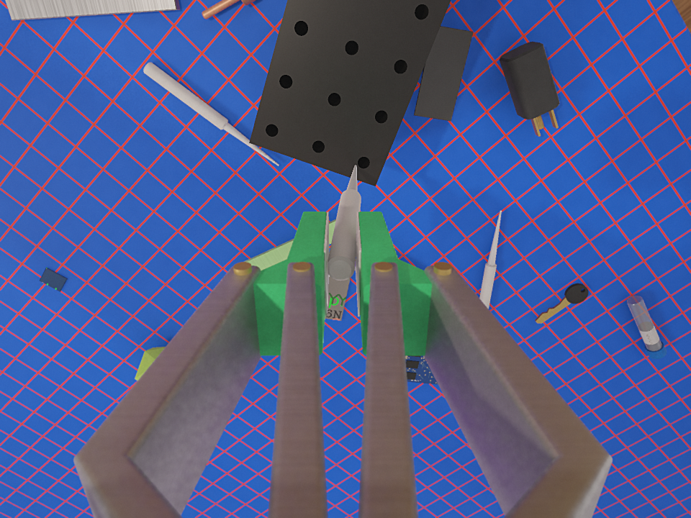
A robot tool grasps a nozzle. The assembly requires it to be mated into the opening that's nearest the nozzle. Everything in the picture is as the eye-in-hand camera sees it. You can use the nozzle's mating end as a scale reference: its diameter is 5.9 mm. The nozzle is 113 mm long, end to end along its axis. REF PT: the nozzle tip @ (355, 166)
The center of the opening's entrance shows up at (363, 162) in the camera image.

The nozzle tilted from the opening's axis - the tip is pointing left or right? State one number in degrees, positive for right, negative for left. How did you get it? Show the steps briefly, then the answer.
Tip at (355, 166)
50 mm back along its center line: (350, 199)
If it were straight, that would be at (358, 199)
The difference has a component of 7.9 px left
At about 2.31 px/mm, that's 7.9 / 2.31 = 3.4 mm
Its tail end leans asin(3.4 / 50) = 4° that way, so its tip points right
Final answer: 4

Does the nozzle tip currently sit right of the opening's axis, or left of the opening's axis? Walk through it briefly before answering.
Tip at (355, 166), opening at (363, 162)
Gap along the axis ≈ 0.2 mm
Pushed straight in, it lands at (355, 165)
Its miss has a component of 8.4 px left
Scale that way ≈ 1.9 px/mm
Offset = 8.4 / 1.9 = 4.4 mm
Final answer: Left

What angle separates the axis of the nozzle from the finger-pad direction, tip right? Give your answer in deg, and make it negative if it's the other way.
4
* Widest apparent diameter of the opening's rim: 12 px
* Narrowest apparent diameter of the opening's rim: 12 px
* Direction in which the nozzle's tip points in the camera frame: [0.07, -0.45, 0.89]
